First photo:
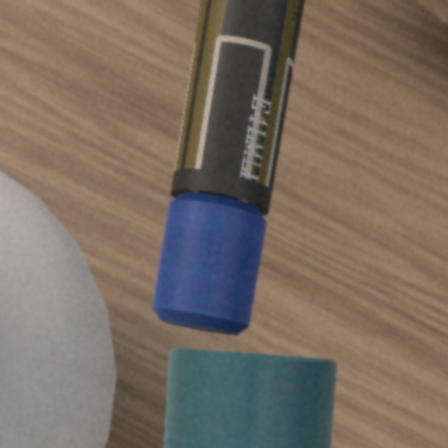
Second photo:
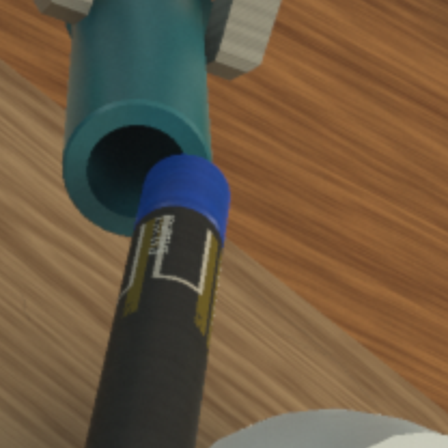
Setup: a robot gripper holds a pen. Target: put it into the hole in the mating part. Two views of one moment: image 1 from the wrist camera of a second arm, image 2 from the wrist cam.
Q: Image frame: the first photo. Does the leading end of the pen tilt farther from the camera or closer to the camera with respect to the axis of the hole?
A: closer
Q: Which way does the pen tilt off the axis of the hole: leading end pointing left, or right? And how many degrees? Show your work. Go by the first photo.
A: Leading end at (199, 327)
30 mm back along its center line: (250, 17)
If it were straight, that would be at (217, 8)
The difference has a component of 33.3 px right
At about 10.53 px/mm, that's 33.3 / 10.53 = 3.2 mm
Its rear end leans asin(3.2 / 30) = 6° that way, so its leading end points left
Answer: 6° left
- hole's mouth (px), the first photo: (254, 353)
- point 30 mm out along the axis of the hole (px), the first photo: (274, 40)
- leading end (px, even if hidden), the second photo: (187, 190)
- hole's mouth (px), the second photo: (137, 172)
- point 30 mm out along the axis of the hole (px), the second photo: (136, 321)
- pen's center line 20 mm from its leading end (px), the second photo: (169, 286)
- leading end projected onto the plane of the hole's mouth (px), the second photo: (186, 181)
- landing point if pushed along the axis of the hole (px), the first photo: (197, 349)
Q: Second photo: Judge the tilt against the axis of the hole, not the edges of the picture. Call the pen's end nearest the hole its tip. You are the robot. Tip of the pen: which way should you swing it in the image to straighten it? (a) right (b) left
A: b
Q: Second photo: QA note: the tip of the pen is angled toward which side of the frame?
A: Right
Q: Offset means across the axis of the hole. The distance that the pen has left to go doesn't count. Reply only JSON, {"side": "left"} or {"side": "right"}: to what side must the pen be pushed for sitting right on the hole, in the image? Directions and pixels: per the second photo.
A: {"side": "left"}
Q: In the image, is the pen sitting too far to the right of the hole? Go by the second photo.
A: Yes
